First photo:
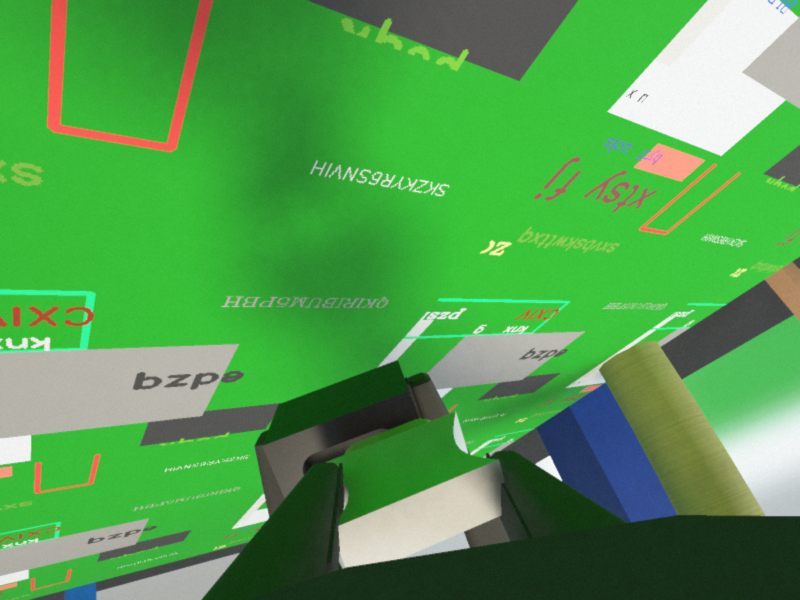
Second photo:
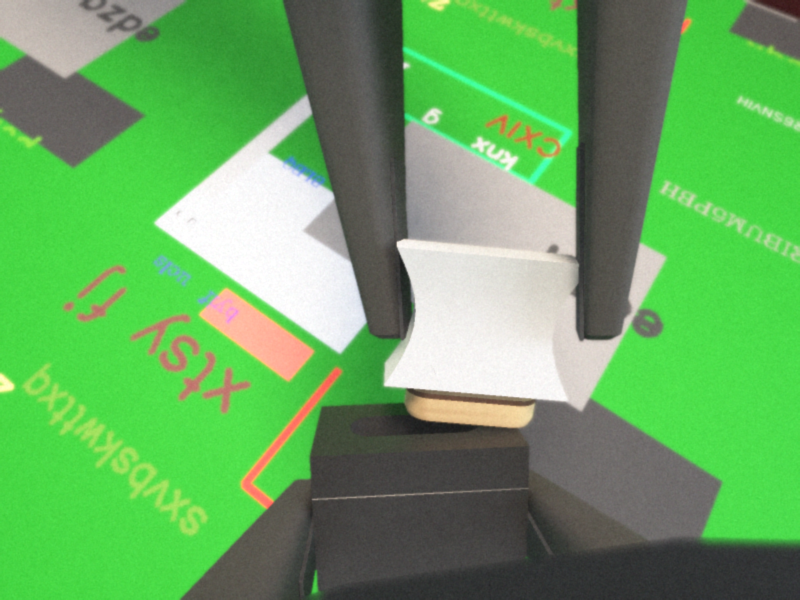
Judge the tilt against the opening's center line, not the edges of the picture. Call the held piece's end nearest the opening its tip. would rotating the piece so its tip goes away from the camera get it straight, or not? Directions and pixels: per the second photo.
no
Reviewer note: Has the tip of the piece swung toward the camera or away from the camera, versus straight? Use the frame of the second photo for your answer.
The tip has swung 2° away from the camera.
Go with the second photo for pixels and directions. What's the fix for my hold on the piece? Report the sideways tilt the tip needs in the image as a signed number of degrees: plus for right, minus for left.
7°
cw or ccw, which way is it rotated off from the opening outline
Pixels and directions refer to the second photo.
cw
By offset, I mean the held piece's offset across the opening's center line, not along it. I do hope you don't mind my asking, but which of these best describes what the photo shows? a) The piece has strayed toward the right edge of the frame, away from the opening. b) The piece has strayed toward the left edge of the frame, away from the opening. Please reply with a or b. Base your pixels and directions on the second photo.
a
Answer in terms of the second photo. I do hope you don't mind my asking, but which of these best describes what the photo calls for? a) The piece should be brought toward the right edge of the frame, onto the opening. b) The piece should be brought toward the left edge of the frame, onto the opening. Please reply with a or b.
b
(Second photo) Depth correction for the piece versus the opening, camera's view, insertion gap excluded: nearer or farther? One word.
nearer
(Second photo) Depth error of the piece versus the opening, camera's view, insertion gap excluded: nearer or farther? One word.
farther
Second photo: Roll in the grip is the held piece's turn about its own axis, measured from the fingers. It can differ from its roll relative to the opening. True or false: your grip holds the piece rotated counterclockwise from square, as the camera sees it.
True
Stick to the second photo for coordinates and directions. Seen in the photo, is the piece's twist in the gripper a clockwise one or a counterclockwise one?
It's a counterclockwise twist.
